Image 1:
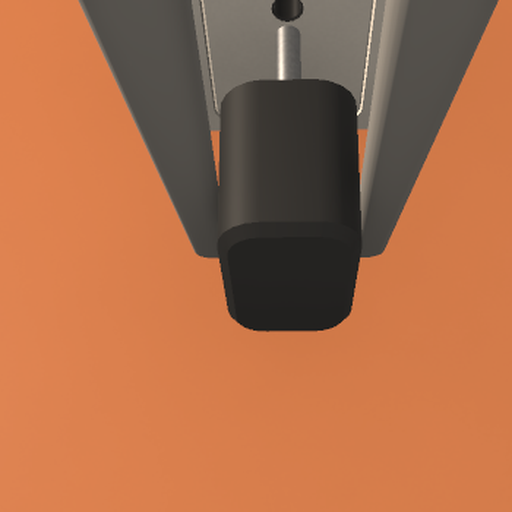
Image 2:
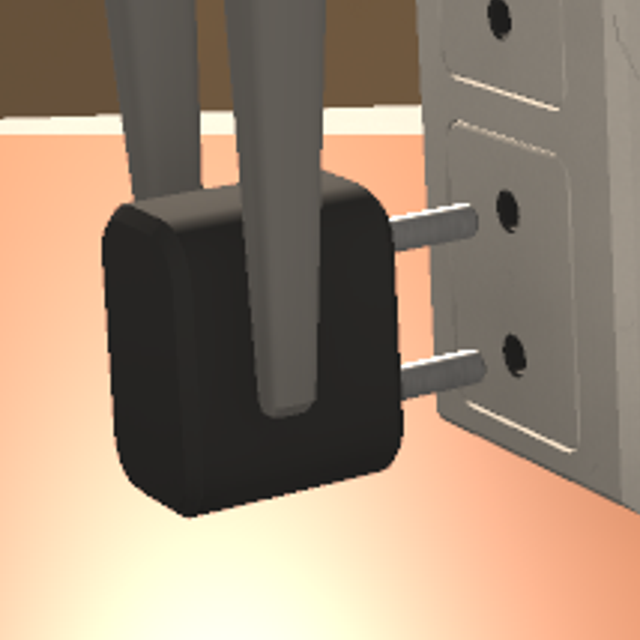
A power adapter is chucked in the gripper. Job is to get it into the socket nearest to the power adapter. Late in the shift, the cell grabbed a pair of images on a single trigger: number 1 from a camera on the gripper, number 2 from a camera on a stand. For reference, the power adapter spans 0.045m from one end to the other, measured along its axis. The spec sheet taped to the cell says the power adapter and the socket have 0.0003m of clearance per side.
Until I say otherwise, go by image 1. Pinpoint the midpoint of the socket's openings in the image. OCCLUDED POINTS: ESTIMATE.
(287, 50)
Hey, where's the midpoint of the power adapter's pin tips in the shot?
(288, 73)
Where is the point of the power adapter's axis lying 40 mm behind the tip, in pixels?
(289, 264)
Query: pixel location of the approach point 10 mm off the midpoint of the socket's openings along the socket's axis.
(287, 94)
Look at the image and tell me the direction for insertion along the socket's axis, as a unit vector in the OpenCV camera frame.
[0.00, -0.96, 0.29]
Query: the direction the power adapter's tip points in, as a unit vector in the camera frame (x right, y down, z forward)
[0.00, -0.96, 0.29]
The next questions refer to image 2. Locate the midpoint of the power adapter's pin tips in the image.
(475, 292)
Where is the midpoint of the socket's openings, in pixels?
(511, 284)
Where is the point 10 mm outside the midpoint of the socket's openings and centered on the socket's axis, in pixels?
(441, 298)
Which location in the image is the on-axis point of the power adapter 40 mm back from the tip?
(181, 355)
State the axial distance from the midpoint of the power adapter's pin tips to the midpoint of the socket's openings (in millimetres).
5 mm
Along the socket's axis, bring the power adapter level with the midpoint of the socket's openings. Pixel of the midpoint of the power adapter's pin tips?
(511, 285)
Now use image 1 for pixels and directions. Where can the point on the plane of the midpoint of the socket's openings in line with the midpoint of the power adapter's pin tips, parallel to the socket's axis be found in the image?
(288, 51)
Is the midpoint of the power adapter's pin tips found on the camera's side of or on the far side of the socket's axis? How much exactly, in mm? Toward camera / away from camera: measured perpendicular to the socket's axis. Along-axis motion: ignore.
0 mm
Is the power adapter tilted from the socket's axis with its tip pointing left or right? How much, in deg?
0°
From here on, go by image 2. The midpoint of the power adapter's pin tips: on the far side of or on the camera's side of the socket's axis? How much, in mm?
0 mm
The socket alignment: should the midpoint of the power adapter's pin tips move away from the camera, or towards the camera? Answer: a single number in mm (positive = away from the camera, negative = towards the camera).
0
